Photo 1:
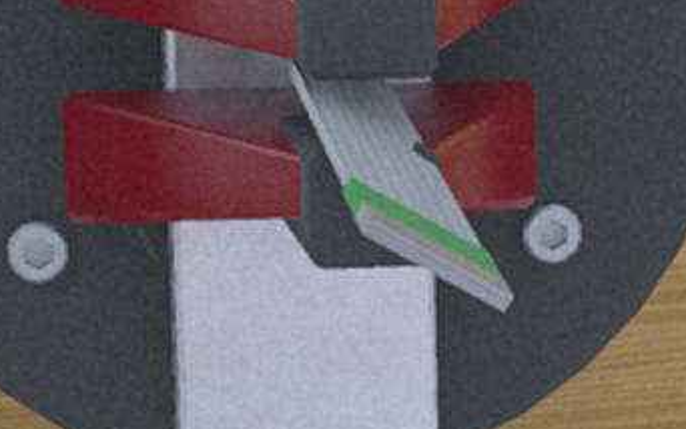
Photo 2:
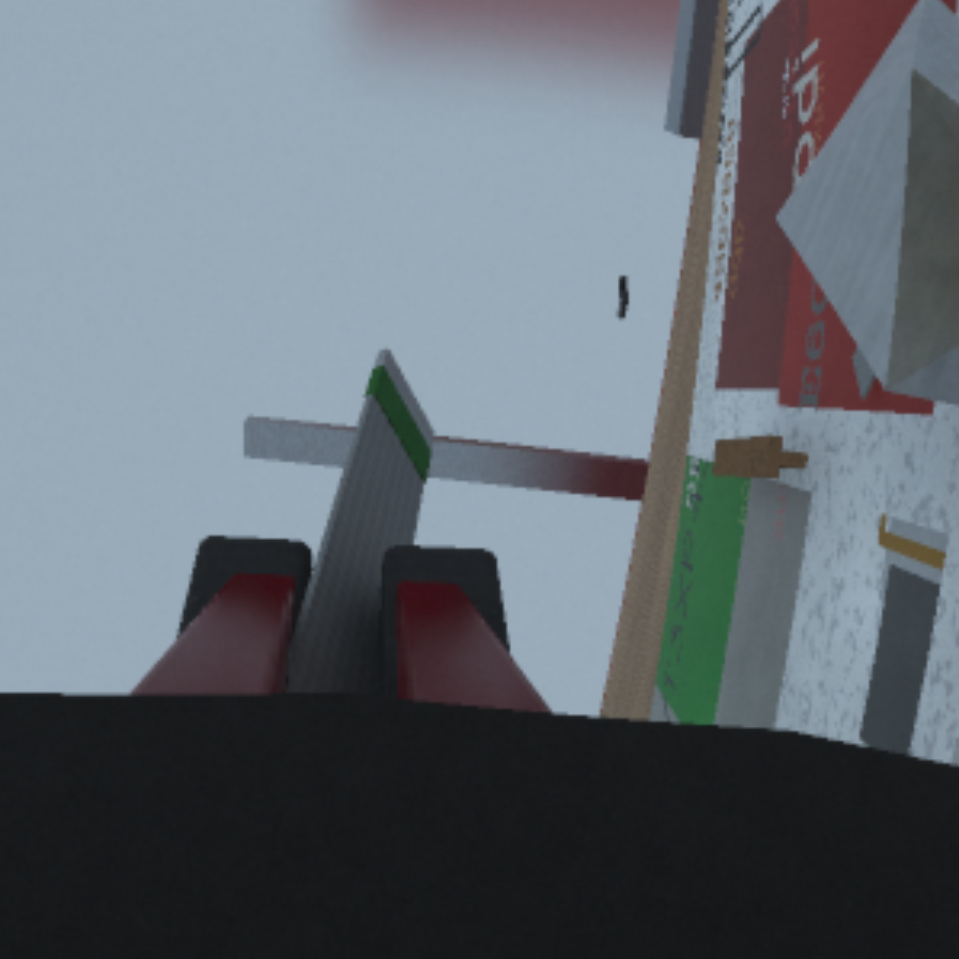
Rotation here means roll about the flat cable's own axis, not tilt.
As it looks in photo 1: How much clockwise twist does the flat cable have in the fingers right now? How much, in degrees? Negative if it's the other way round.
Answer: 31
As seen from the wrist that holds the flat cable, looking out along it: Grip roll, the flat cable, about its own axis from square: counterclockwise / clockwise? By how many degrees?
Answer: 31° counterclockwise
